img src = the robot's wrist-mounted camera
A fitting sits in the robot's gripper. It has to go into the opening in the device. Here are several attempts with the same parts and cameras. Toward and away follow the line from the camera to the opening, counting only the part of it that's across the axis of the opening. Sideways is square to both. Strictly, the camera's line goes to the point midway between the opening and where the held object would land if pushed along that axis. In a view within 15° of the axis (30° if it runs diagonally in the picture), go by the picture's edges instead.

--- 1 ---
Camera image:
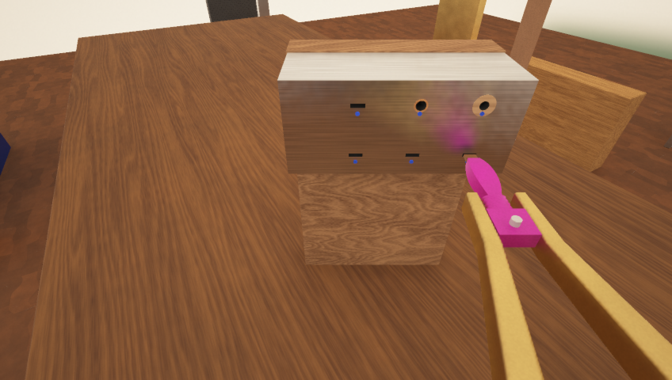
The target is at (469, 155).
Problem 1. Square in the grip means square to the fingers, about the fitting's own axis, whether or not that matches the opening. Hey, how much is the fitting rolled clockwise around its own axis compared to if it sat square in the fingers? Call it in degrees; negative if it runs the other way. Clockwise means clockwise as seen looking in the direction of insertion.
0.0
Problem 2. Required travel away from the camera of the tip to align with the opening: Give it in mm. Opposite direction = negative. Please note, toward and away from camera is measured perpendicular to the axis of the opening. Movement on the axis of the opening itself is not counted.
0
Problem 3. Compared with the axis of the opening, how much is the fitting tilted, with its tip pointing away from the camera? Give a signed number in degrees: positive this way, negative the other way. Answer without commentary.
0.0

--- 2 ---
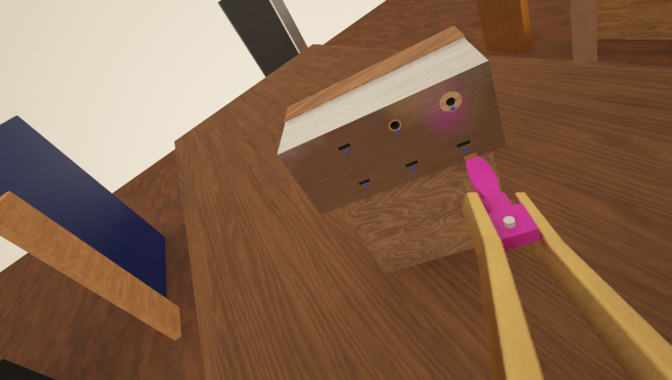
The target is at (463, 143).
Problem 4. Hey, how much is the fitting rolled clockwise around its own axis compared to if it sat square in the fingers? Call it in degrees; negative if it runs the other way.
-26.7
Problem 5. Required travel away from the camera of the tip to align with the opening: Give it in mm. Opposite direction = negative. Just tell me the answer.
0
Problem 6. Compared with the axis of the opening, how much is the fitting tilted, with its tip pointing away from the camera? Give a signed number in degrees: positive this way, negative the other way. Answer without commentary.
0.3

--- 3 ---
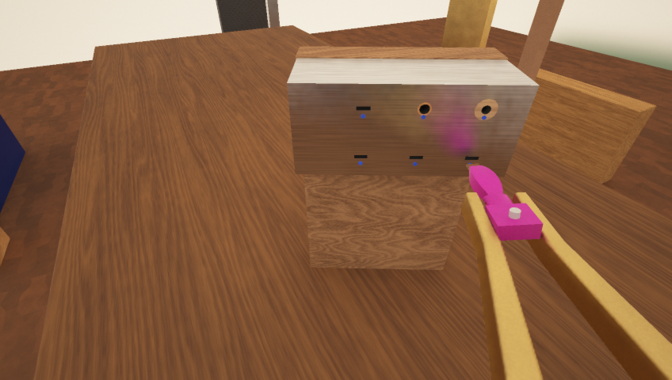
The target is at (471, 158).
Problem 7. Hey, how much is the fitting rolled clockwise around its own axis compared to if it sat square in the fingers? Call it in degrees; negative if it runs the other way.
-6.4
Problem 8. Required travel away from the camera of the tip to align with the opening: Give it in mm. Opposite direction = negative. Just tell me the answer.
-2
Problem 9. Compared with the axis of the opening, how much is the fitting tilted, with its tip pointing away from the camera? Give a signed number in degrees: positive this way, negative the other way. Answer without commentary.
7.7

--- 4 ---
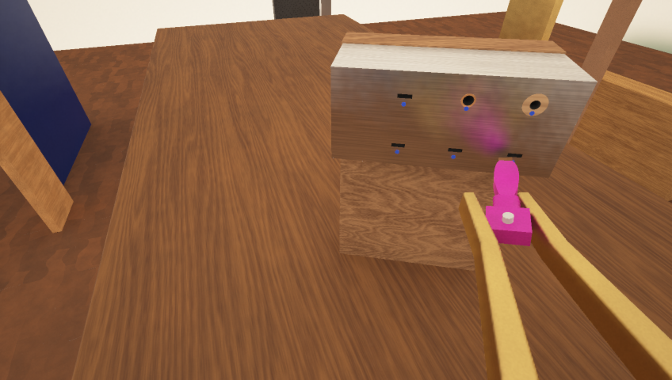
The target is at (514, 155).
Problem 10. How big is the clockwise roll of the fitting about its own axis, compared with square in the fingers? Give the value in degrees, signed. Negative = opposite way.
-12.8
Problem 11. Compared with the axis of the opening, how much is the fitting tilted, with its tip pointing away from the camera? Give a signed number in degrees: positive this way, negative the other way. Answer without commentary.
7.0

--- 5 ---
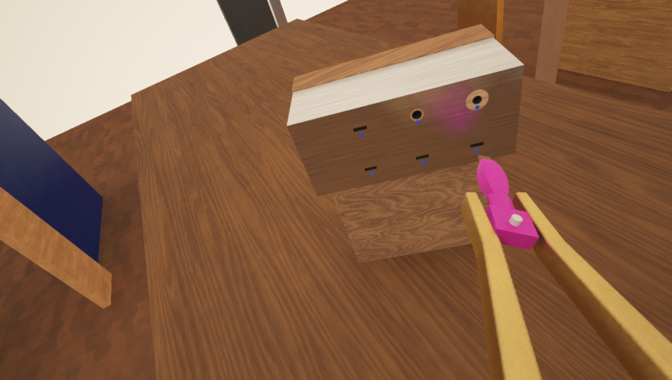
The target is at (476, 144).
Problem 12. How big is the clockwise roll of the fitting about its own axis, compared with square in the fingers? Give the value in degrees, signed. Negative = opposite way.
7.9
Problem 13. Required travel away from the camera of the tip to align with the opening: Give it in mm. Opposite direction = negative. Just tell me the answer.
0
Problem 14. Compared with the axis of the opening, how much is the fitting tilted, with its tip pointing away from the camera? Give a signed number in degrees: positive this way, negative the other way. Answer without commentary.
8.8

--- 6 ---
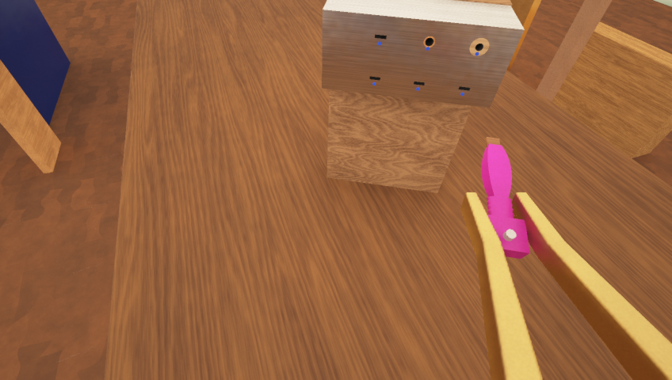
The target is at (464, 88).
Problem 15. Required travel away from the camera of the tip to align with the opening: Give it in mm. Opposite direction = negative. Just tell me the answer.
9
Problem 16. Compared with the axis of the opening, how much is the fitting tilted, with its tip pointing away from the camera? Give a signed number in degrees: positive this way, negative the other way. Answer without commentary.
-11.3
